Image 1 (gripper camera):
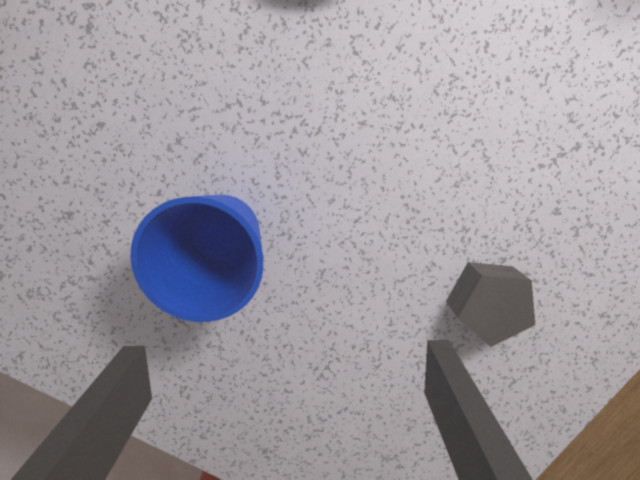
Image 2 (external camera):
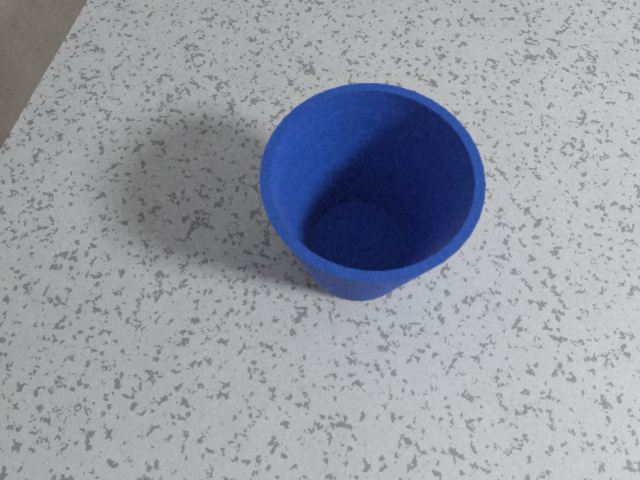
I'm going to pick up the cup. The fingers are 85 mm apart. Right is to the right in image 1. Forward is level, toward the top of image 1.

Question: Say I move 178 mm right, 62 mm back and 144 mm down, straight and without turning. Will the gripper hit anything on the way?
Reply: No

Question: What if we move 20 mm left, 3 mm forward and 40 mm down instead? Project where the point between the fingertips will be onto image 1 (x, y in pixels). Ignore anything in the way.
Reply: (242, 304)

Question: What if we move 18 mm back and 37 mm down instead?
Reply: (294, 356)

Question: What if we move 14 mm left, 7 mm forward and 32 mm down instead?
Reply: (254, 303)

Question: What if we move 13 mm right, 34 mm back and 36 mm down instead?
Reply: (326, 391)
